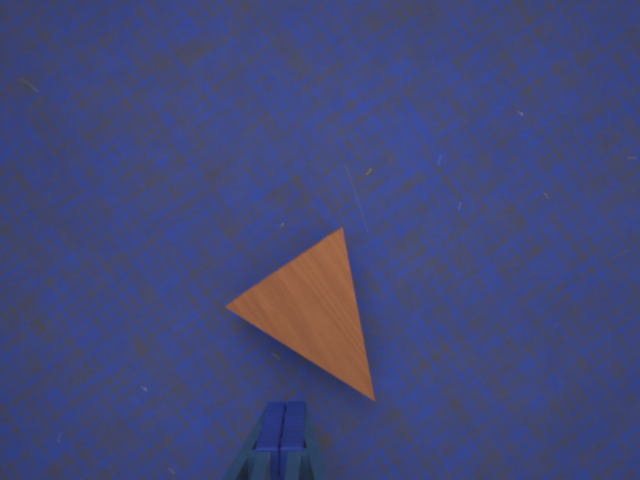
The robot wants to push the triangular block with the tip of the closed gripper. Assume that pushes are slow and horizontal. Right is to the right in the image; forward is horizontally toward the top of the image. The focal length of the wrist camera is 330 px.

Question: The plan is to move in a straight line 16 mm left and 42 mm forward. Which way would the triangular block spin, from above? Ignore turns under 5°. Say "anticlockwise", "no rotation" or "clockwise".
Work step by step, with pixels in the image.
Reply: The push goes from [286, 415] to [241, 298].
In the image, it goes mostly up.
The center of mass is at [314, 305].
The push's line passes left of the center of mass.
Pushing up, left of the center of mass, turns it clockwise.
Answer: clockwise
